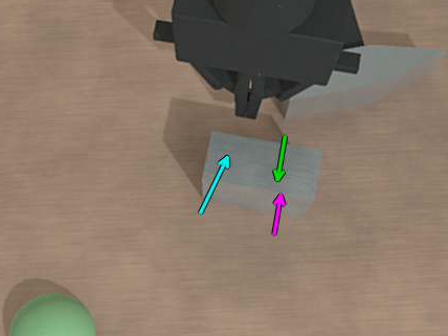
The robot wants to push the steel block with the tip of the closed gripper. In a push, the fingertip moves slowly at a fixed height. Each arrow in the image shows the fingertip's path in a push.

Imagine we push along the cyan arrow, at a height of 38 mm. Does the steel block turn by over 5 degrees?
Yes.
